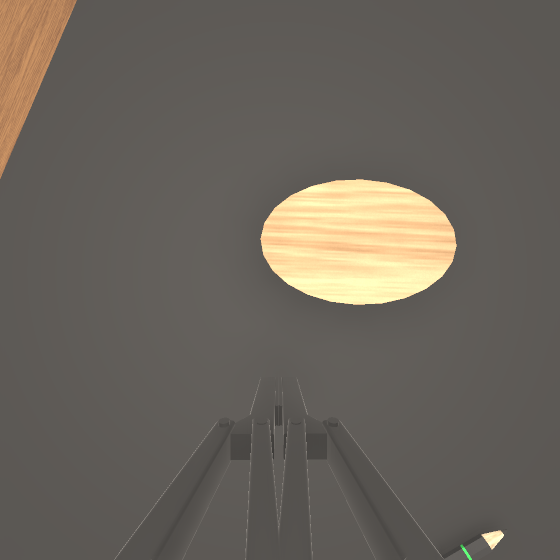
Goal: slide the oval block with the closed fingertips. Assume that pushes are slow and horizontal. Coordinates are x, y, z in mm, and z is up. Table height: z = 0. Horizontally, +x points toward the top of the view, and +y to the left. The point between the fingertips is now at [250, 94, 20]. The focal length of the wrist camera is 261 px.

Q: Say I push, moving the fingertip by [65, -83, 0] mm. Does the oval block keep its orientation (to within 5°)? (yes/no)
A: no
